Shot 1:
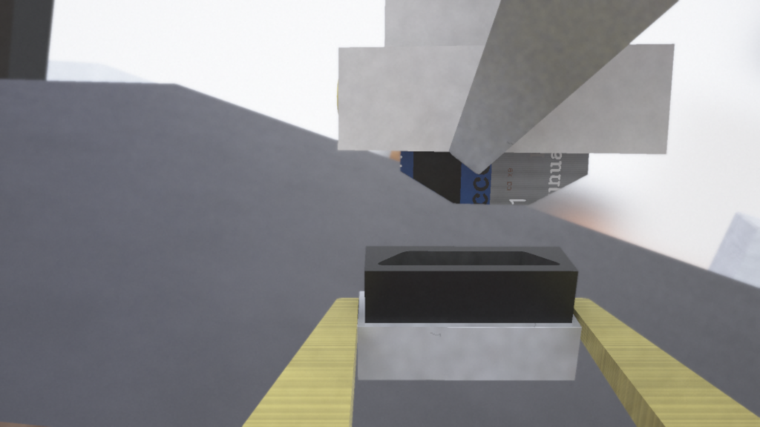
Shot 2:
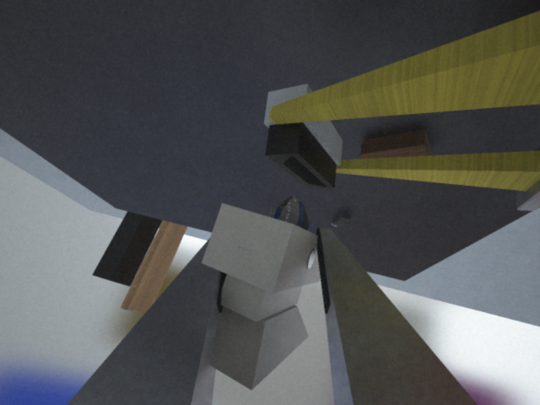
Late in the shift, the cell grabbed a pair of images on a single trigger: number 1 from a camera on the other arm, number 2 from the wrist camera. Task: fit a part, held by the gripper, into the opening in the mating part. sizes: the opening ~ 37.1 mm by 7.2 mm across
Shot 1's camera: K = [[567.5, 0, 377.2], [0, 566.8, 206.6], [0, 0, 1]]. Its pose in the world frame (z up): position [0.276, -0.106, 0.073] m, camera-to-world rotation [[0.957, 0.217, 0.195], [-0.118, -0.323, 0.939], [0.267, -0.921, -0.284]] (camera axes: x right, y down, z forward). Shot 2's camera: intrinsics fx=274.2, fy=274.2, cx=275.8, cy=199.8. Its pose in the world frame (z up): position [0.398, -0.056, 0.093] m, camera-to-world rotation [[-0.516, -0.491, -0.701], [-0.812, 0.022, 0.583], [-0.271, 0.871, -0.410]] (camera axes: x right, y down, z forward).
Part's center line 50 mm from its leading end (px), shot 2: (255, 329)
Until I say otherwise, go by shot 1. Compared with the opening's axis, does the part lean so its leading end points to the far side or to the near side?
Near side
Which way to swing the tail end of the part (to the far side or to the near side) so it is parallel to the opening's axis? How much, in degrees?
Near side, 12°
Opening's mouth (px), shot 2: (304, 174)
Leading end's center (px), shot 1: (490, 203)
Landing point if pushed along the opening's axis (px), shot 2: (299, 170)
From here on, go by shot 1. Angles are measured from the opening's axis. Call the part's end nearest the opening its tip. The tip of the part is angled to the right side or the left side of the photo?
It is angled to the right side.
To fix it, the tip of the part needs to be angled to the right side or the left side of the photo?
It needs to be angled to the left side.
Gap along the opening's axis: 11.8 mm
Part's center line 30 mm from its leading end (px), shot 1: (495, 52)
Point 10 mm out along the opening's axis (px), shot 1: (469, 212)
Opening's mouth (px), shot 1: (466, 258)
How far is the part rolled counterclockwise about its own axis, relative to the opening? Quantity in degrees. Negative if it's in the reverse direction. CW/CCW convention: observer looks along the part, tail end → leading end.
-8
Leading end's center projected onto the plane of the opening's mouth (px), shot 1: (486, 256)
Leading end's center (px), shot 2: (295, 199)
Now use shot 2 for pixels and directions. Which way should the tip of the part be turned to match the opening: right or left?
Left
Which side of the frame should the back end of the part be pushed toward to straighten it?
Right
